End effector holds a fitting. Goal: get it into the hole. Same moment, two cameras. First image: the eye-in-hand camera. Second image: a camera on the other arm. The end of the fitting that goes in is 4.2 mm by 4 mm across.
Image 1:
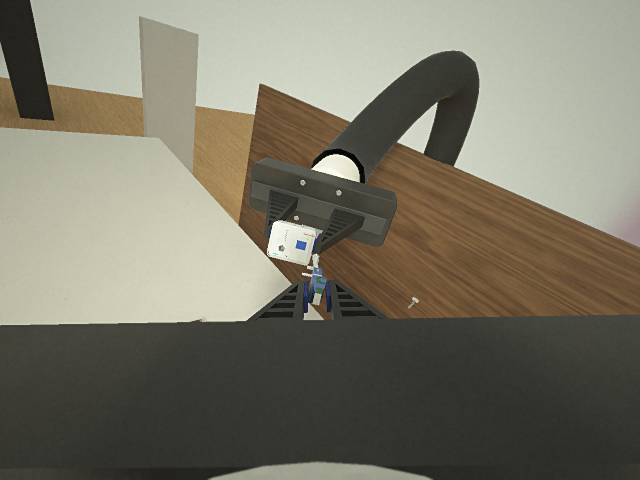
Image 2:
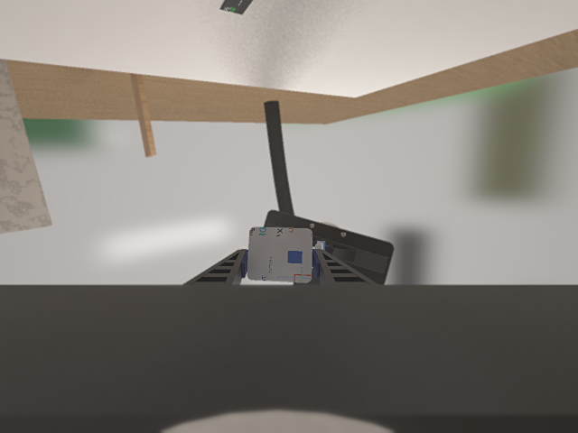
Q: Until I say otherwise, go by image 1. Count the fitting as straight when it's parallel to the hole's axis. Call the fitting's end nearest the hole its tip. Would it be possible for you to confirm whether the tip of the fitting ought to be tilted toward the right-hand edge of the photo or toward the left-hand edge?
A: It ought to be tilted toward the right-hand edge.

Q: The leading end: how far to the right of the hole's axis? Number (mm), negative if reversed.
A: 23

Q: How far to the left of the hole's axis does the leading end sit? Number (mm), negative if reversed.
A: -23

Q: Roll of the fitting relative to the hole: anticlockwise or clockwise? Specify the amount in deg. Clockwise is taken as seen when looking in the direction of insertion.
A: Unclear from this view: probably between 18° clockwise and 13° anticlockwise. I'd look again from closer, or from another side.

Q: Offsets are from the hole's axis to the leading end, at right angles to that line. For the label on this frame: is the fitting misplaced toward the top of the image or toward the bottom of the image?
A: Bottom

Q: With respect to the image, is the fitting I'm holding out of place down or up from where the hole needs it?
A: down

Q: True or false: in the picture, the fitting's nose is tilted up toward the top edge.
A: True

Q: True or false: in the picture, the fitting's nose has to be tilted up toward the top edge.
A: False

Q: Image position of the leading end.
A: (315, 256)

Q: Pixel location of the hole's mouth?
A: (281, 248)

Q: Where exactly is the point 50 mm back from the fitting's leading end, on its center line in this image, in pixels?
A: (316, 280)

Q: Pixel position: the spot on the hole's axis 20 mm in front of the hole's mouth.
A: (275, 254)

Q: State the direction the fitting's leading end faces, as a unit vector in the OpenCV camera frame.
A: [0.01, -0.18, 0.98]

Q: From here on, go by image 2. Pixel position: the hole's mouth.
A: (273, 245)

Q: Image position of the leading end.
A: (318, 248)

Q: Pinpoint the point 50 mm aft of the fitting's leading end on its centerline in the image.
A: (320, 248)

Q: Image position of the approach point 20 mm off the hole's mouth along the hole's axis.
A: (277, 246)

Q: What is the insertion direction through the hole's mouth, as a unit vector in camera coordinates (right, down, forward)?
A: [-0.10, -0.15, -0.98]

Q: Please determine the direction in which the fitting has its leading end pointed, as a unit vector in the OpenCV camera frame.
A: [-0.18, -0.13, -0.97]

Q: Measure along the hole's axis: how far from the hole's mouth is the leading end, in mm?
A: Unclear at this size: about 0 to 4 mm. A closer look would settle it.

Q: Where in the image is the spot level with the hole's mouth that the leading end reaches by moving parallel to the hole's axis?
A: (318, 248)

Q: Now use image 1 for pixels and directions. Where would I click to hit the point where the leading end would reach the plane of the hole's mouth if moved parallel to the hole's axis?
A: (315, 256)
